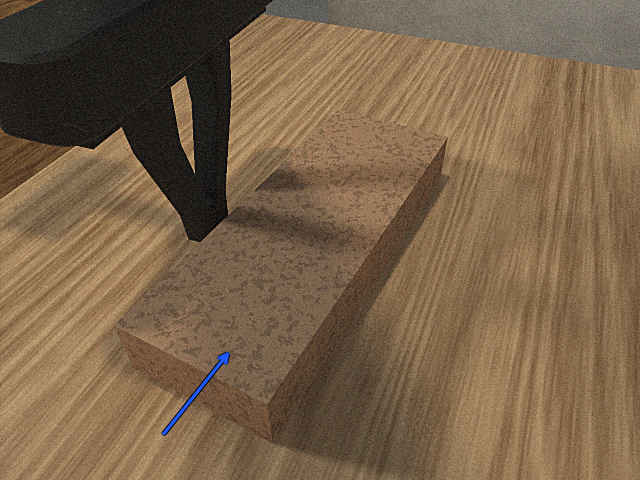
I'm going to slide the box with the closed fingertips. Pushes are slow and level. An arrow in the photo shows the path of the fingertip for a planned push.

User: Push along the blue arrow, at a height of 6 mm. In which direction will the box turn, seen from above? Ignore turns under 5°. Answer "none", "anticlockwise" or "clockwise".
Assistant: none
